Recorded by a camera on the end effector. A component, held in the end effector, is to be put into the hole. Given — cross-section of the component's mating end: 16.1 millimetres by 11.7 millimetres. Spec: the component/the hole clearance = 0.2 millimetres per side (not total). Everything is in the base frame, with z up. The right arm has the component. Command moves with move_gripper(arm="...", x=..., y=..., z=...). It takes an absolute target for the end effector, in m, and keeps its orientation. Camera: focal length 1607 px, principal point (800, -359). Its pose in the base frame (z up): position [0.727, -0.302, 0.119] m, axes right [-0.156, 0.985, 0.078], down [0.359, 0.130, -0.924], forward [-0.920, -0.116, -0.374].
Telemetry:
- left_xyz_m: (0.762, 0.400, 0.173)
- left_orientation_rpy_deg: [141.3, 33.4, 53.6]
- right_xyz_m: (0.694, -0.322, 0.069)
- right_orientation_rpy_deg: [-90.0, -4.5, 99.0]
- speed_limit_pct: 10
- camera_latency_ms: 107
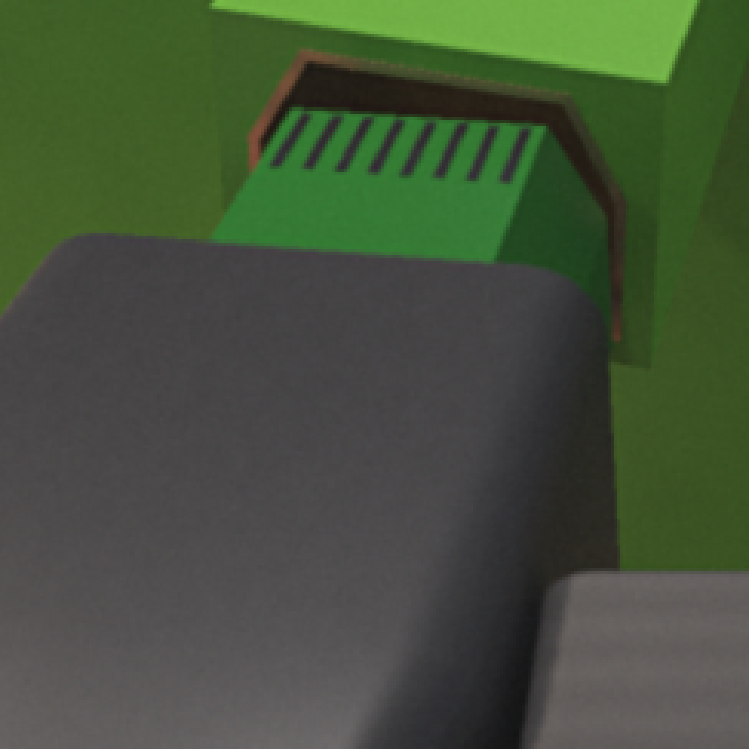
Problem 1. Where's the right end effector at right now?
(0.694, -0.322, 0.069)
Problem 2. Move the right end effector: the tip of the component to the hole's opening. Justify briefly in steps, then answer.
Now at (0.694, -0.322, 0.069)
Move by (-0.001, 0.000, 0.001)
x: 0.694 - 0.001 = 0.693
y: -0.322 + 0.000 = -0.322
z: 0.069 + 0.001 = 0.070
So: move_gripper(arm="right", x=0.693, y=-0.322, z=0.070)
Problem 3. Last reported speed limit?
10%
